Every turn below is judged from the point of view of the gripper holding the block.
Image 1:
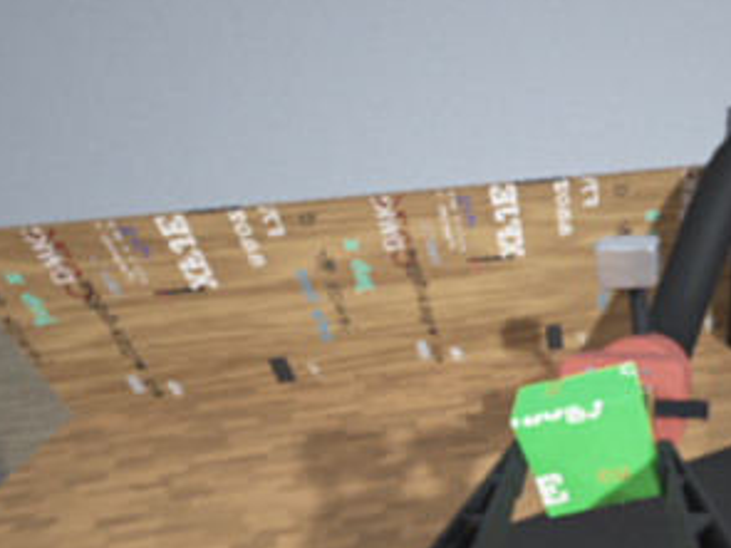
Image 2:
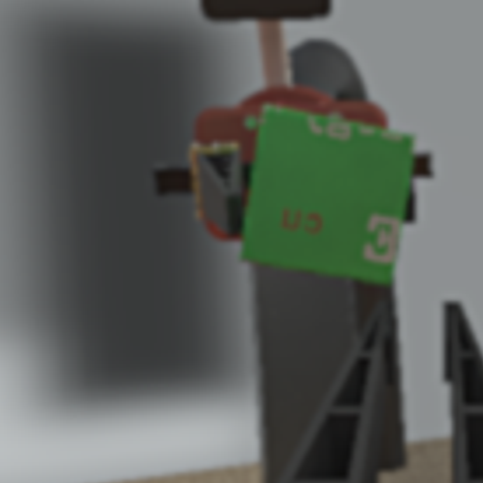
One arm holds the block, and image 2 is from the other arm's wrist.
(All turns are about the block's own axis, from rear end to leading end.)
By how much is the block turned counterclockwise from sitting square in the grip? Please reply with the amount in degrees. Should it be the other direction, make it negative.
+14
